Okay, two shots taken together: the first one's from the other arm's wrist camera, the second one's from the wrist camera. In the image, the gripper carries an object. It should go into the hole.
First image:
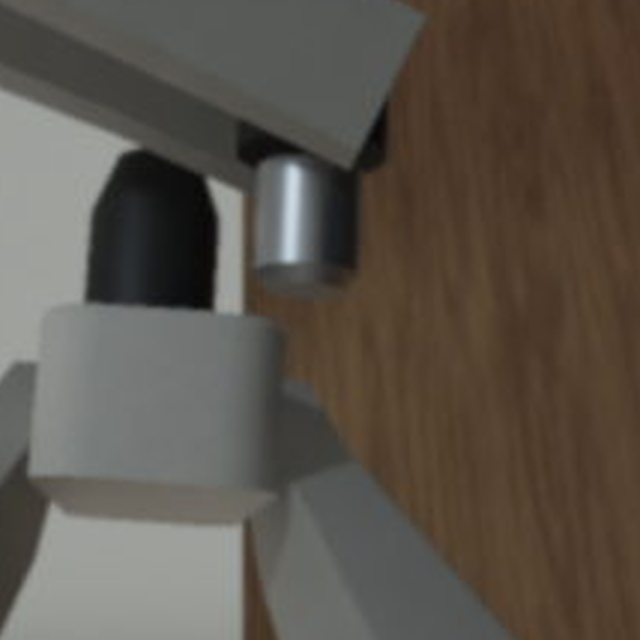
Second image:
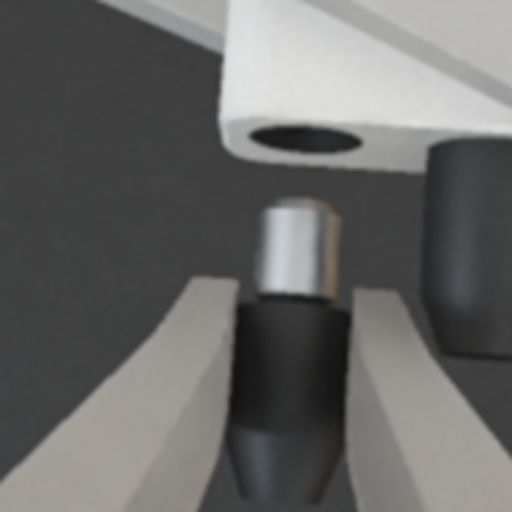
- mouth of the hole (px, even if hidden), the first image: (145, 327)
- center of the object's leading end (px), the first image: (304, 290)
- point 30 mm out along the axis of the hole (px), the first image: (165, 43)
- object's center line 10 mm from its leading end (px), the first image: (308, 194)
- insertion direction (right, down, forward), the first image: [-0.07, 0.98, -0.20]
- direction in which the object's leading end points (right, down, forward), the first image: [-0.07, 0.98, -0.20]
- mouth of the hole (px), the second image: (305, 139)
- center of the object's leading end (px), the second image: (301, 204)
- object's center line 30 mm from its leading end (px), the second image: (285, 434)
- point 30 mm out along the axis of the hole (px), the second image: (288, 390)
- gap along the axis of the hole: 5 mm
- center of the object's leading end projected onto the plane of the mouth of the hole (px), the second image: (303, 169)
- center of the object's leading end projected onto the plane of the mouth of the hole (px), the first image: (302, 337)
